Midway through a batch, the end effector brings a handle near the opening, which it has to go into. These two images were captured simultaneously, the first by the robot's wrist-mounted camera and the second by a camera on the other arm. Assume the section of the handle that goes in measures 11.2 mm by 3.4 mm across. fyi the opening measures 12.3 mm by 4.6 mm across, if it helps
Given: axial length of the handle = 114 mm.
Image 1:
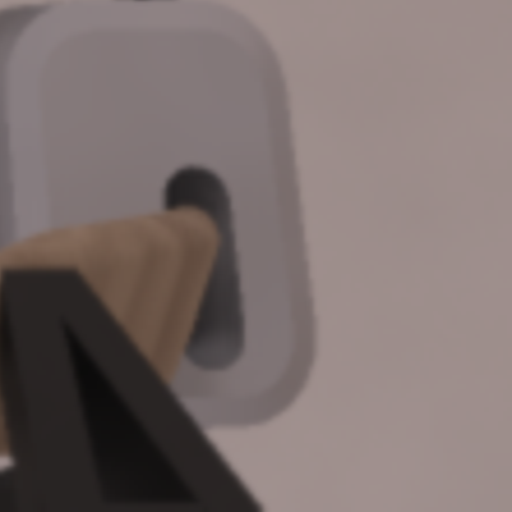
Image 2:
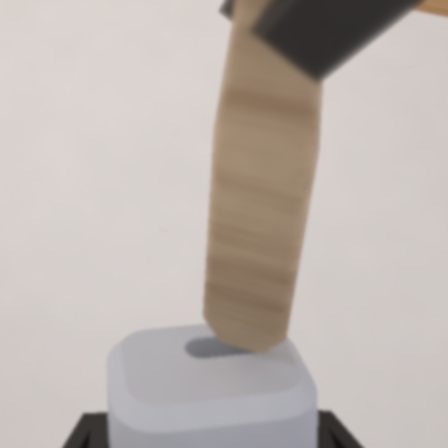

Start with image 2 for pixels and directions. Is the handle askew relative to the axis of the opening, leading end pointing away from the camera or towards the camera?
Away
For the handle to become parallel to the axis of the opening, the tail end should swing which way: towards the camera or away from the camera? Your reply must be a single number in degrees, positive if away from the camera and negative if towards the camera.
24
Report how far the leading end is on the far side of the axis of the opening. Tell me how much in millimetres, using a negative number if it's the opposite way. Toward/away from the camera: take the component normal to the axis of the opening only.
-1.3
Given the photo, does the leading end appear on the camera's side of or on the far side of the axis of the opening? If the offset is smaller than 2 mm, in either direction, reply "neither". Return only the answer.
neither
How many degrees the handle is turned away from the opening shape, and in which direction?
26° clockwise
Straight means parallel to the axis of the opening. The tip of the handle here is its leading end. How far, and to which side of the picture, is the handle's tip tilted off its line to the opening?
4° to the left
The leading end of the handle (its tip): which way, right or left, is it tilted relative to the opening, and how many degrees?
Left, 4°
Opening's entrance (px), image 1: (203, 266)
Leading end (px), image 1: (186, 292)
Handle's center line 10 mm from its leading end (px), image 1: (149, 303)
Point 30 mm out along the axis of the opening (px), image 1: (319, 324)
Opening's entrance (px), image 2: (229, 345)
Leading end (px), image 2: (242, 340)
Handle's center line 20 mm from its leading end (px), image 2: (253, 242)
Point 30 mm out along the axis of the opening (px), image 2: (227, 134)
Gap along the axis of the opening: 1.6 mm
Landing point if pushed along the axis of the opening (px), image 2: (242, 351)
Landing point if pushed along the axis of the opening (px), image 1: (181, 289)
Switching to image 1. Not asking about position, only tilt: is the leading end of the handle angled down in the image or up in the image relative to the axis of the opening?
Down
